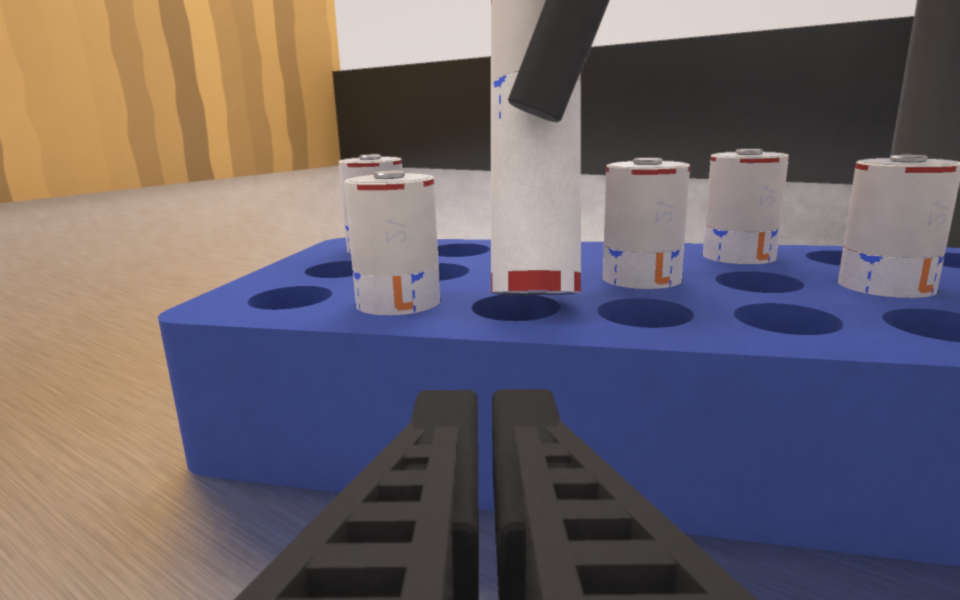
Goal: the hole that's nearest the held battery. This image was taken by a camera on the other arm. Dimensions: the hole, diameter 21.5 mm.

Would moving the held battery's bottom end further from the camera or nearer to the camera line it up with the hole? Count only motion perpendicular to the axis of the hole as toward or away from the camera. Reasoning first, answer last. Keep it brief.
Leading end at [535, 294], hole at [515, 306]
Gap along the axis ≈ 3.7 mm
Pushed straight in, it lands at [535, 308]
Its miss has a component of 2.5 px nearer to the camera
Scale that way ≈ 1.3 px/mm
Offset = 2.5 / 1.3 = 1.9 mm
Answer: further
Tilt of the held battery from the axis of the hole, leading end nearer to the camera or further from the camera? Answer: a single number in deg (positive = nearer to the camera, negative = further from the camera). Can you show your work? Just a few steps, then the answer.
If it were straight, the held battery would be seen about 73° from end-on
It's seen about 92° from end-on
Its upper end leans 92 - 73 = 19° further from the camera, so its leading end points nearer to the camera
Answer: 19
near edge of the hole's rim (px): [515, 321]
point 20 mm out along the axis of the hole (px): [515, 223]
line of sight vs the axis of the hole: 72 degrees
